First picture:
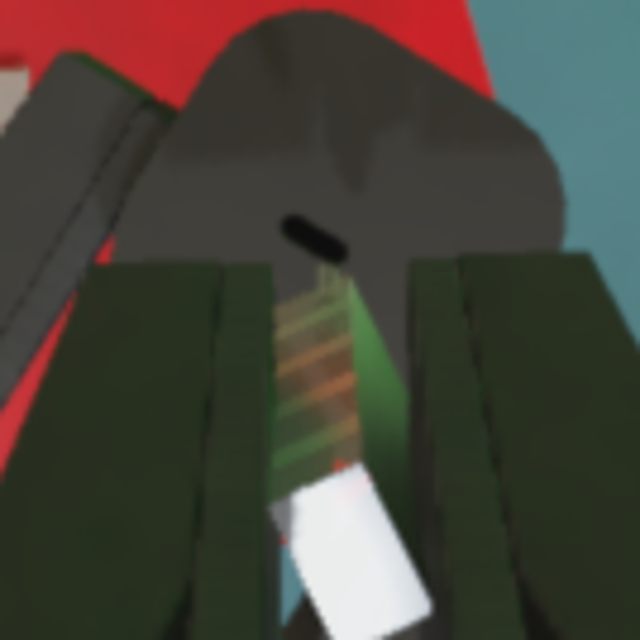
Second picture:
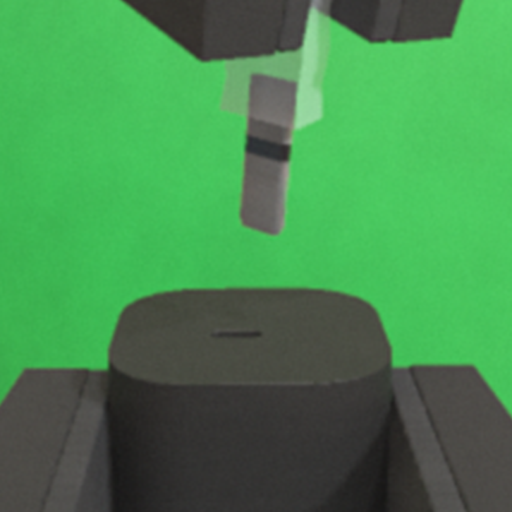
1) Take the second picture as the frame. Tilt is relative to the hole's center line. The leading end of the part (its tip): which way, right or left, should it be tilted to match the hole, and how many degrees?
Right, 5°
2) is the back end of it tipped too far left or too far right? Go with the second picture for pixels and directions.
right
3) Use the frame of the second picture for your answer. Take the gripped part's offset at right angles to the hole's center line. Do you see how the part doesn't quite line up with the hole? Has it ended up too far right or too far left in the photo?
It's ended up too far right.
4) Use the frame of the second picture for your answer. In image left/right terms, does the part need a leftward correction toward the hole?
Yes
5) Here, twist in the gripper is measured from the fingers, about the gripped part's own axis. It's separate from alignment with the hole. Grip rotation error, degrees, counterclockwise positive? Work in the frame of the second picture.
+24°
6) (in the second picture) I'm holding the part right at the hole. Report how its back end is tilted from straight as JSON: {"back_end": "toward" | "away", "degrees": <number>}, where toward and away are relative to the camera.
{"back_end": "toward", "degrees": 9}
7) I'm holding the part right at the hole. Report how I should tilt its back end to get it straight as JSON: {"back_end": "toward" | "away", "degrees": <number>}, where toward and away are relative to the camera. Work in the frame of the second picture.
{"back_end": "away", "degrees": 9}
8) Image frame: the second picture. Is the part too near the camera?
Yes
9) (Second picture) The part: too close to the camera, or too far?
Too close
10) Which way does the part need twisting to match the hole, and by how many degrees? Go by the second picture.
Counterclockwise, 33°
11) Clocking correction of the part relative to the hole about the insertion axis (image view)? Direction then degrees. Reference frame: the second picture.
CCW 33 deg
